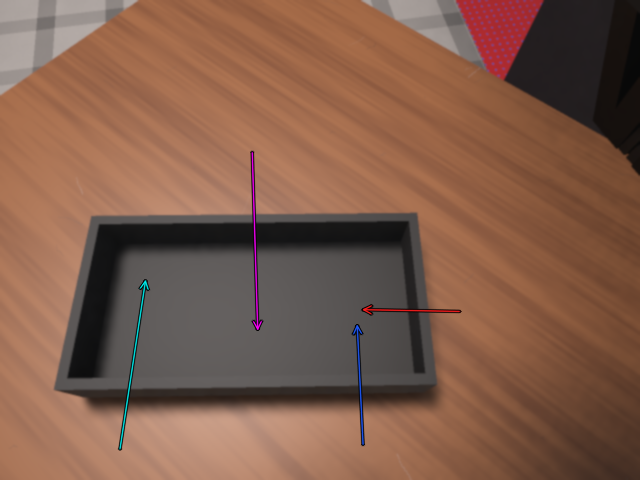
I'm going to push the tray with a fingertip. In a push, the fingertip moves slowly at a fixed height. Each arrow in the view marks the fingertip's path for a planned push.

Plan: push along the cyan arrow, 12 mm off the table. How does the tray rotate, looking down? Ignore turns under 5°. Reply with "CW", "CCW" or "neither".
CW
